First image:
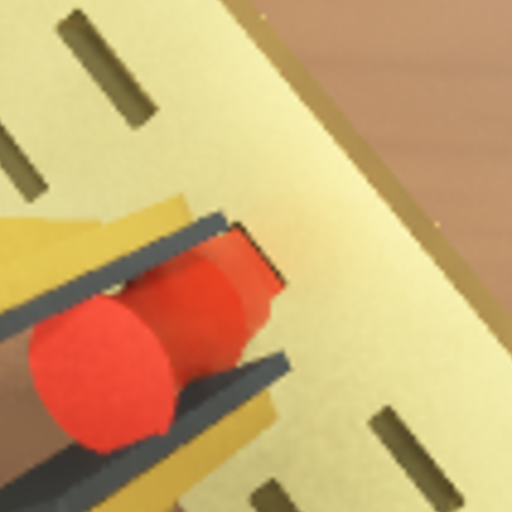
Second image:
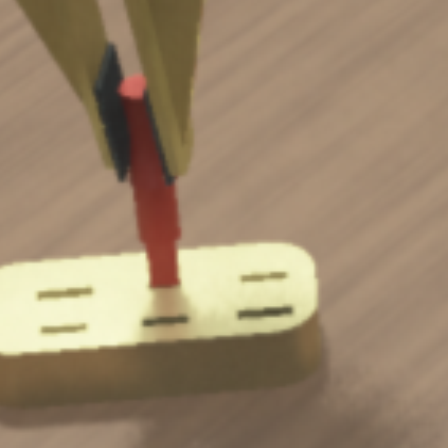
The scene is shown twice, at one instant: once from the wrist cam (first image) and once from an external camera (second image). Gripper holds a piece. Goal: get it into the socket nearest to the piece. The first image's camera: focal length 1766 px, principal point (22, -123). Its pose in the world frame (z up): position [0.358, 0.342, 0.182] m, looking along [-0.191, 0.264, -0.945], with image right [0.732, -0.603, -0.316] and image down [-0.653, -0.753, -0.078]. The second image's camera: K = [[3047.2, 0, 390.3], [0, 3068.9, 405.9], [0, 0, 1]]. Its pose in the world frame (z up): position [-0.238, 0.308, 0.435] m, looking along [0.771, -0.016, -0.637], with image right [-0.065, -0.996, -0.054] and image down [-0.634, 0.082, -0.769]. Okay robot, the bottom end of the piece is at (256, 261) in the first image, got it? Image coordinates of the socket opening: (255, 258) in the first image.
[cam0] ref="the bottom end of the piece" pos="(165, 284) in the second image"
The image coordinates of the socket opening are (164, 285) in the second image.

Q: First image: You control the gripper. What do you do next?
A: It's lined up and straight, so slide it straight in.
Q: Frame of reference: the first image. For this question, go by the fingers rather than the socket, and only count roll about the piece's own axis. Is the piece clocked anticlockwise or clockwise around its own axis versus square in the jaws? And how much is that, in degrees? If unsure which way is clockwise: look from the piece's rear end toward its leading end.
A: Anticlockwise, 15.5 degrees
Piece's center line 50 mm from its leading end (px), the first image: (116, 362)
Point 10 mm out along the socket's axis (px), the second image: (159, 249)
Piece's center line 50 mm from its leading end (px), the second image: (144, 101)
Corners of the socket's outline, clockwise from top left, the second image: (147, 283), (180, 281), (180, 286), (147, 289)
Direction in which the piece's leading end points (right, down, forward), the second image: [0.04, 0.77, 0.64]
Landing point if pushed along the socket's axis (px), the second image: (165, 285)
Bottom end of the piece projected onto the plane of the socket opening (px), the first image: (256, 261)
